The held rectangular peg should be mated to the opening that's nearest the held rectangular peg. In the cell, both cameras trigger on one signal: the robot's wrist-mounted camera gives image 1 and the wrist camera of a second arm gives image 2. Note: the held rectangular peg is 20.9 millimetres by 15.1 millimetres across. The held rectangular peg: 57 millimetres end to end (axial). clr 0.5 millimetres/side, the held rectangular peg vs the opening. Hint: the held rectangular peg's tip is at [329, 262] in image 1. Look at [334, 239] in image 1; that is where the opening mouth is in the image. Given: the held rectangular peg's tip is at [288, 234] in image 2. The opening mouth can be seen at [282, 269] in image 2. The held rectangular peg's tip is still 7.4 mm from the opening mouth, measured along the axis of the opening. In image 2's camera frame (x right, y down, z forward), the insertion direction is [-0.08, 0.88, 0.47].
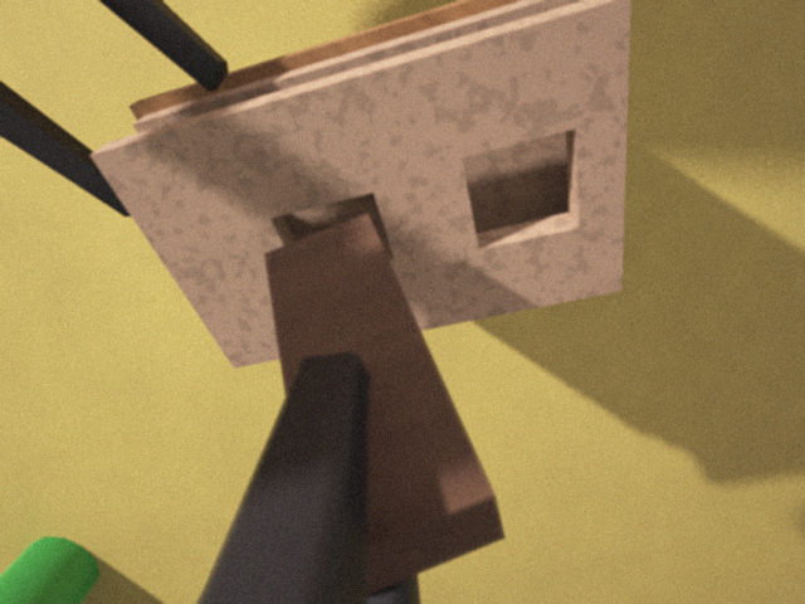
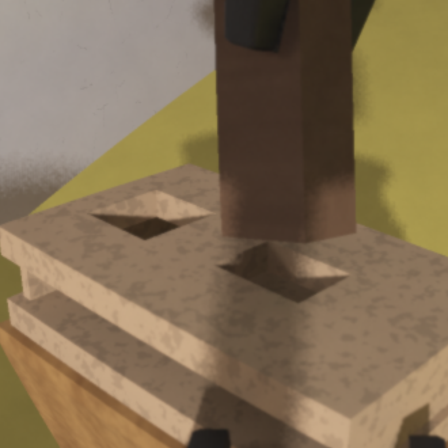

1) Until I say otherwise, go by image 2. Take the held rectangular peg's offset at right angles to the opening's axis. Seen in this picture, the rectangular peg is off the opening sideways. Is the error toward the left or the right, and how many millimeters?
Toward the right, 0.9 mm
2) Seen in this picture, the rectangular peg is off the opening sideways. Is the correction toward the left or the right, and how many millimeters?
Toward the left, 0.9 mm
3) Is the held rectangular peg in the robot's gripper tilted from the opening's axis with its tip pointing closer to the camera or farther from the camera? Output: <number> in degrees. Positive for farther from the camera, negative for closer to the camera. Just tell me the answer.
-17
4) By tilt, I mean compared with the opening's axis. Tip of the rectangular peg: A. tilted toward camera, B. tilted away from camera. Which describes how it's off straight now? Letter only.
A
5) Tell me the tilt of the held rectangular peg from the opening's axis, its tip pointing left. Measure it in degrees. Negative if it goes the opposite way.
-5
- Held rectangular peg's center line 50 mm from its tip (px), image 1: [401, 498]
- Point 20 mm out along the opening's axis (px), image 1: [323, 296]
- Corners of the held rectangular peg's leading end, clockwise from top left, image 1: [263, 253], [367, 213], [387, 270], [295, 306]
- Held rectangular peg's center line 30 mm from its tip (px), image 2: [283, 76]
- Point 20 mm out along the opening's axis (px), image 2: [286, 172]
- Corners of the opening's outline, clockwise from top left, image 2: [212, 264], [268, 240], [352, 274], [298, 303]
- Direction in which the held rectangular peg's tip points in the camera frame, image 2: [0.02, 0.98, 0.21]
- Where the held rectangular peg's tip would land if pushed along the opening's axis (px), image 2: [286, 269]
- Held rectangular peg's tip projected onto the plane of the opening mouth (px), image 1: [333, 243]
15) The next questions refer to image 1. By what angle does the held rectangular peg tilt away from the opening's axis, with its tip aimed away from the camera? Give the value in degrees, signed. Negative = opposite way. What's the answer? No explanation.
-1
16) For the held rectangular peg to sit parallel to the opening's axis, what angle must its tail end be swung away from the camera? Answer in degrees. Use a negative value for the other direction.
-1
